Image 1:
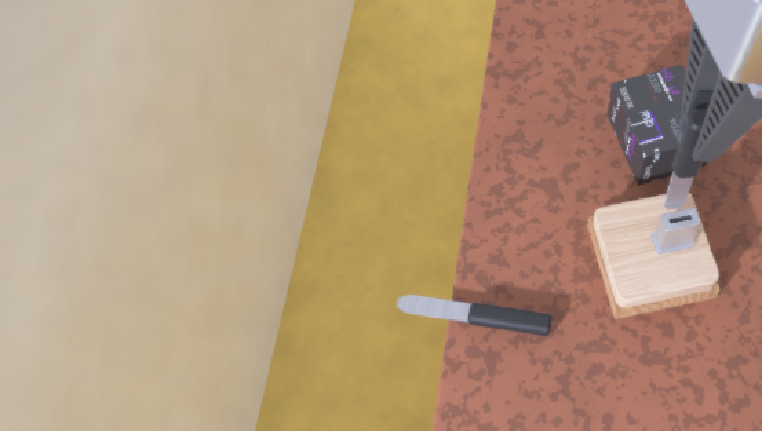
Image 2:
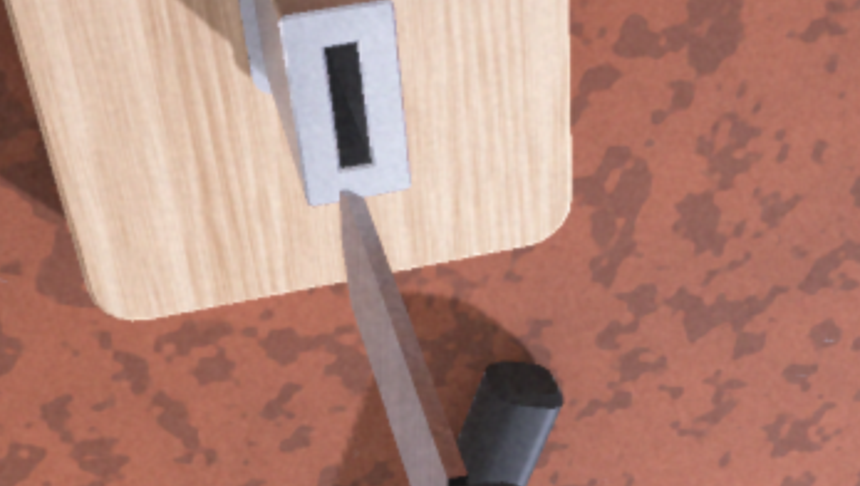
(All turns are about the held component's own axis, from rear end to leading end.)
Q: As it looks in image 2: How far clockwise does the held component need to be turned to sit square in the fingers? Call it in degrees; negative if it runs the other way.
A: -2

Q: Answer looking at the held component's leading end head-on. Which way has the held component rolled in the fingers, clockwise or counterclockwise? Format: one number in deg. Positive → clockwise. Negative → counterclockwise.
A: -2

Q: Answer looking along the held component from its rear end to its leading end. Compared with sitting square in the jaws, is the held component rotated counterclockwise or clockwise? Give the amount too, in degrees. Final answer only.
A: Clockwise, 2 degrees
